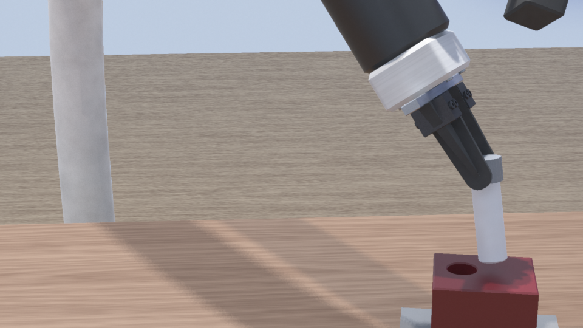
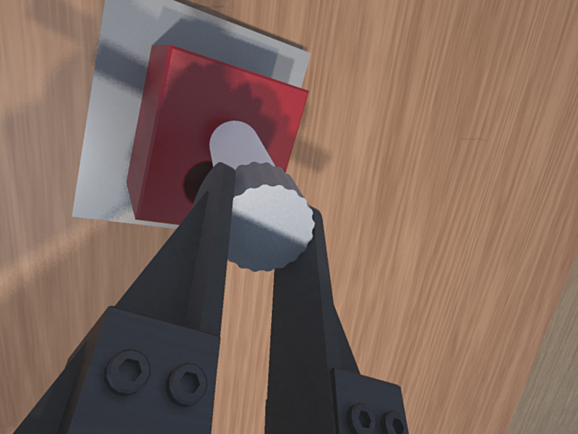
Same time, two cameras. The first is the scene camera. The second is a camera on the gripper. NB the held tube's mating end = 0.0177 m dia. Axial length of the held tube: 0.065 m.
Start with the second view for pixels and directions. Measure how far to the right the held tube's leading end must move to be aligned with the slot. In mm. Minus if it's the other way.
-8.8

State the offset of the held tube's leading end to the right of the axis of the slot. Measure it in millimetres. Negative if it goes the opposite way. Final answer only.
+8.8

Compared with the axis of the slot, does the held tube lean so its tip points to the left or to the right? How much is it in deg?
11° right

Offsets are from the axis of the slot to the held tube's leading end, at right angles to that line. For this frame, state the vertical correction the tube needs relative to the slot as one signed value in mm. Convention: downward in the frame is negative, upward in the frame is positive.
-16.7 mm

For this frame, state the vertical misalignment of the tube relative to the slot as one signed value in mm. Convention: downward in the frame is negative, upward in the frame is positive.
+16.7 mm

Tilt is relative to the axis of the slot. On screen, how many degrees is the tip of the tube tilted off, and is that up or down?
5°, up

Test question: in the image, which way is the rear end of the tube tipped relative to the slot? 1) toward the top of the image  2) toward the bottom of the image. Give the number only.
2

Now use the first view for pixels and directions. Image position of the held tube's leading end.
[493, 260]

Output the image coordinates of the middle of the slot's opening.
[462, 268]

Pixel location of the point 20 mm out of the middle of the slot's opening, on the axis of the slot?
[463, 239]

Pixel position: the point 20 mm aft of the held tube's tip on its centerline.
[489, 228]

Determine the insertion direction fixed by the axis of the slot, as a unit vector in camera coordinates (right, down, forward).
[0.01, 0.95, 0.32]

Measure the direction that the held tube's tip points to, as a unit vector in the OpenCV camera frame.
[0.12, 0.98, 0.15]

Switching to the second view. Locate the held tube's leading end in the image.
[234, 144]

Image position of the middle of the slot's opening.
[208, 185]

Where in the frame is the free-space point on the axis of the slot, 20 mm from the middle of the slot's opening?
[222, 202]

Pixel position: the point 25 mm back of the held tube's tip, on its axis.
[243, 168]

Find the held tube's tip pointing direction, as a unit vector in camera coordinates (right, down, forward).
[-0.23, -0.45, 0.86]

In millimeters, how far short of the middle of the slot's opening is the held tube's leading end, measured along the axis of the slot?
8.1 mm

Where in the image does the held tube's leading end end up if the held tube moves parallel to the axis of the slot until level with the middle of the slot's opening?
[228, 140]

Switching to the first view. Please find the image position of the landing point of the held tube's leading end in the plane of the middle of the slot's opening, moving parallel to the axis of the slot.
[492, 272]

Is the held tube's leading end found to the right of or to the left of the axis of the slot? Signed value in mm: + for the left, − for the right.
-18.8

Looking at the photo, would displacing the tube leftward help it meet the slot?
Yes
